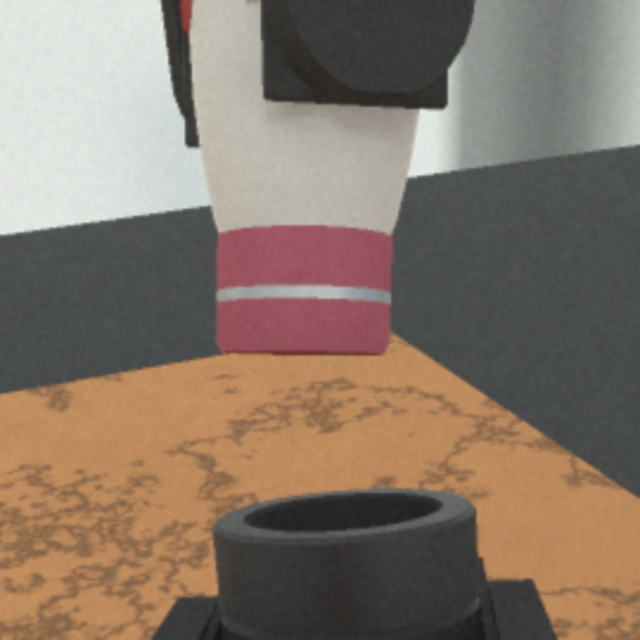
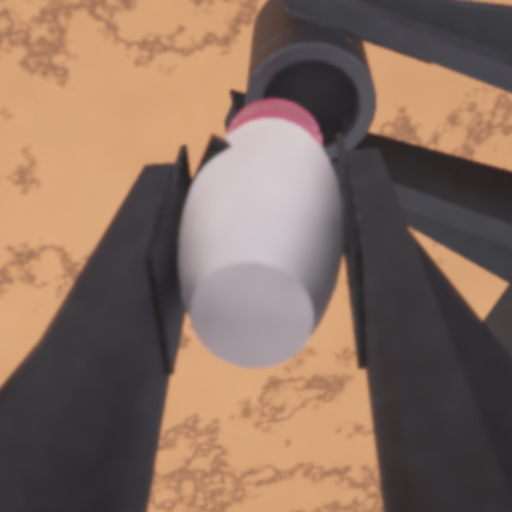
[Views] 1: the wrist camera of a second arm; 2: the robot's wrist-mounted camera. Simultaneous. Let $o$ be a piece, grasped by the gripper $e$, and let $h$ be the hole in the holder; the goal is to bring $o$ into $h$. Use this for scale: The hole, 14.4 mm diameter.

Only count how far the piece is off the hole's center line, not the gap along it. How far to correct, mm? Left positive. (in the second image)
-5.4 mm
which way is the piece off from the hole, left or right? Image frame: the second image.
left
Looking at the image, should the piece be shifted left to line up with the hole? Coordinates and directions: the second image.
No
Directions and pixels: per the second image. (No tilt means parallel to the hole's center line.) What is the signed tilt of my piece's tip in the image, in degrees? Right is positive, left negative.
2°
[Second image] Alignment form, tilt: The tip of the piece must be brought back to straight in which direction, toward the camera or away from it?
The tip must be brought back 7° toward the camera.
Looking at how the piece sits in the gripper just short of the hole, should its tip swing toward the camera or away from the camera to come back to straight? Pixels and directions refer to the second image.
Its tip should swing 7° toward the camera.
